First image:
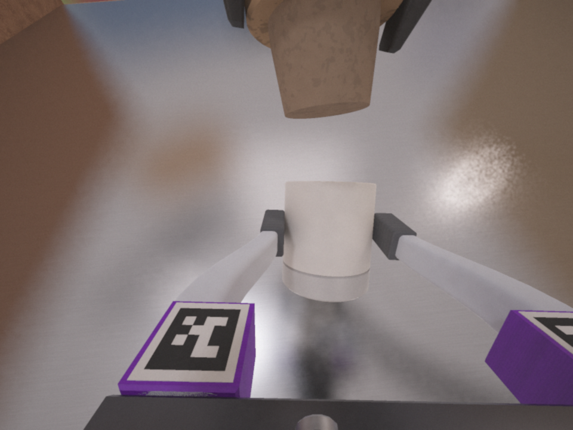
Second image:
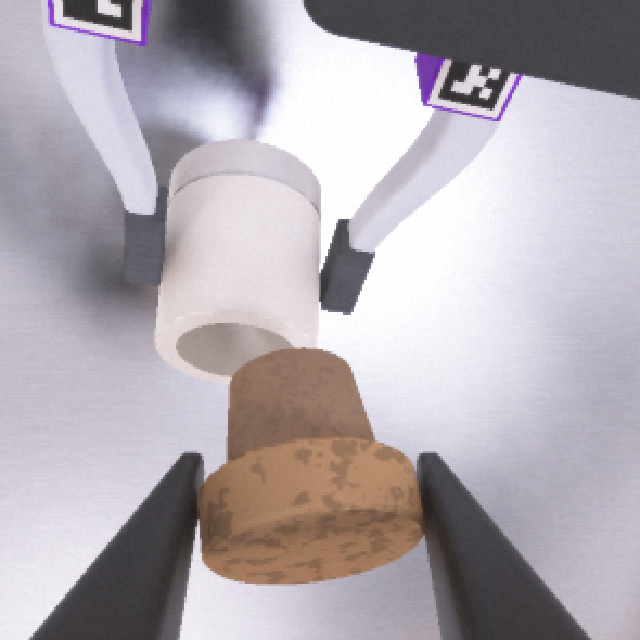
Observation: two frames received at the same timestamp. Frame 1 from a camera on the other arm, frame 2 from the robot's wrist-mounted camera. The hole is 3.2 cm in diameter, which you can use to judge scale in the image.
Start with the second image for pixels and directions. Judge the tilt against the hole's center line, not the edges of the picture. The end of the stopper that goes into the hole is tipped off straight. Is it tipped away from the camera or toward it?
away
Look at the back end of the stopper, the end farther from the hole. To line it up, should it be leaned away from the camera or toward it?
Away
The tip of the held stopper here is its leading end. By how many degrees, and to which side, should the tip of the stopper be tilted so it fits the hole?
9° to the right
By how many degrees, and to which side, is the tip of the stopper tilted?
9° to the left
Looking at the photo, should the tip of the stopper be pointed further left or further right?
It should be pointed further right.
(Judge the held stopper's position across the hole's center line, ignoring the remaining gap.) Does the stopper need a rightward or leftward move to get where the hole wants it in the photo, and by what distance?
Leftward, 13.4 mm
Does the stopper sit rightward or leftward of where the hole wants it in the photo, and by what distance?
Rightward, 13.4 mm
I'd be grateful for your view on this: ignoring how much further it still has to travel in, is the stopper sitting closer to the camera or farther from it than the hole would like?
closer
